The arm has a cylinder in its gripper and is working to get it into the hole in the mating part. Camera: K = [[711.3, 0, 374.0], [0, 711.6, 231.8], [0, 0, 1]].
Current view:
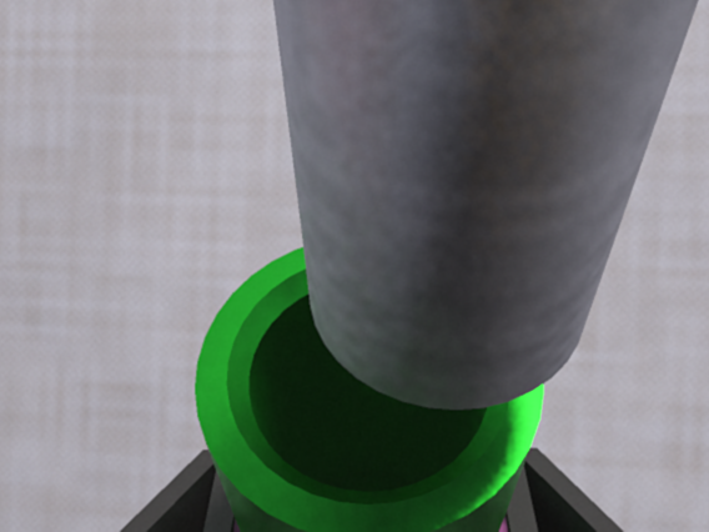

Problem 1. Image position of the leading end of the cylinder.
(446, 286)

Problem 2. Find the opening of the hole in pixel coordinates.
(369, 363)

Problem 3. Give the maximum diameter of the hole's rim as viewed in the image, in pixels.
246 px

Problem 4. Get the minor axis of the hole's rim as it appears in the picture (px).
213 px

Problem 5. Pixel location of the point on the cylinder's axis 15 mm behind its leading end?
(473, 21)

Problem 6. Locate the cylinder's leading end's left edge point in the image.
(311, 279)

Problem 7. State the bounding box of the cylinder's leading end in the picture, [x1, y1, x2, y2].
[310, 193, 585, 408]

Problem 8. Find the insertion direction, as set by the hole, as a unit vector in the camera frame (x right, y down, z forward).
[0.00, 0.67, 0.74]

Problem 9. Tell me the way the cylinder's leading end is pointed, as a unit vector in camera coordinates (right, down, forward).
[0.01, 0.68, 0.73]

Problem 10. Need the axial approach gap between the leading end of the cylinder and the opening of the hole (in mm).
8.1 mm

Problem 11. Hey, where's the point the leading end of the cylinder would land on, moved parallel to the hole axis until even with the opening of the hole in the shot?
(436, 369)

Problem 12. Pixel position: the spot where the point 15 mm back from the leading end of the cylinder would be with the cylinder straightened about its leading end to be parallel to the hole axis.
(479, 26)

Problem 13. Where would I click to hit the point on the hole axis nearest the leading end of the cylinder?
(368, 279)

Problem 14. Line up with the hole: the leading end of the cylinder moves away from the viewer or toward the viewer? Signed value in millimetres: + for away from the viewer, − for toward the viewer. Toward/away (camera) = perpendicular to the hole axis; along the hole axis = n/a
0.1

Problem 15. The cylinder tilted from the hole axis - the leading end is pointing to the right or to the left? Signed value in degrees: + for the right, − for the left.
0.7

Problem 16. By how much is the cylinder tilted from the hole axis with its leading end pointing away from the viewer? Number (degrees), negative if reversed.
-1.2
